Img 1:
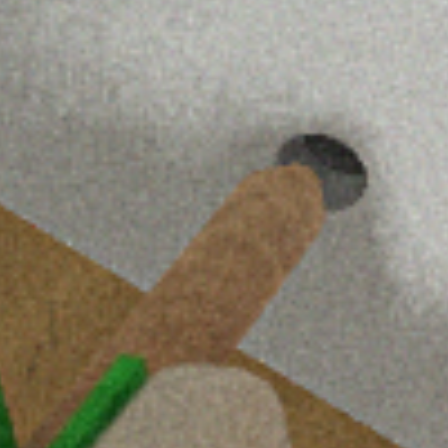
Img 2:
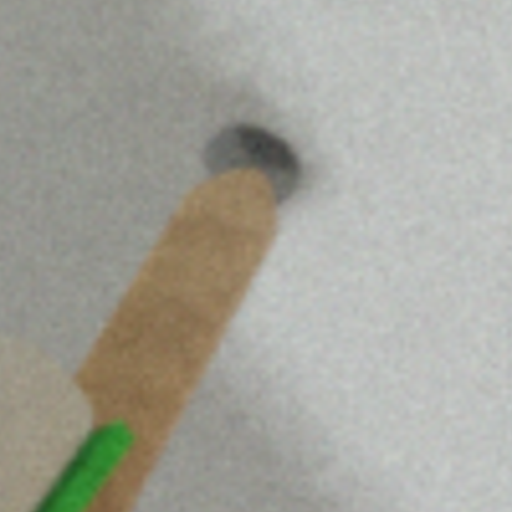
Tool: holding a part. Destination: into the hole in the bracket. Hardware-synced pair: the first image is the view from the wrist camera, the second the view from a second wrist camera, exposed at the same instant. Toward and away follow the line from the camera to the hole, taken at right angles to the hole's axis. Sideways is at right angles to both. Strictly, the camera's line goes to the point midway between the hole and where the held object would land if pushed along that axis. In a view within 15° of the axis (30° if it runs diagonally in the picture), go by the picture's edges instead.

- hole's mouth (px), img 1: x=320, y=173
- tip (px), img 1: x=298, y=183
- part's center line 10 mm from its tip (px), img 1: x=212, y=295
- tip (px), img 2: x=247, y=187
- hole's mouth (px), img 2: x=251, y=166
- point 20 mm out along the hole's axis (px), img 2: x=29, y=448
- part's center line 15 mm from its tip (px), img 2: x=126, y=398
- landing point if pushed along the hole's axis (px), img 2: x=269, y=159
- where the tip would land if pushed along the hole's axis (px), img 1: x=318, y=156
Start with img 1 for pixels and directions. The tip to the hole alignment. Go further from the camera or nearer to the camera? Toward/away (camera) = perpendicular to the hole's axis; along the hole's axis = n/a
further
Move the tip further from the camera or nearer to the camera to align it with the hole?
further
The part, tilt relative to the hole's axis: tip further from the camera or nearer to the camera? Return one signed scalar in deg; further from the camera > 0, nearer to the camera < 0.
6
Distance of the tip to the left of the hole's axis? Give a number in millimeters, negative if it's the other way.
0.5
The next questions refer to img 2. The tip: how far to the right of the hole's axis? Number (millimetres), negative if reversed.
0.4
